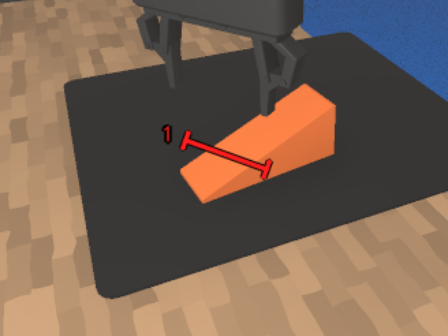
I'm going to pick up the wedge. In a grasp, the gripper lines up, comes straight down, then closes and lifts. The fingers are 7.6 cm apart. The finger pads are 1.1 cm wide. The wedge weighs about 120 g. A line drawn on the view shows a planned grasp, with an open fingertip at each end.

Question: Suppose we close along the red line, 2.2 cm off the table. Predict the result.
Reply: The fingers miss it, and close on air.
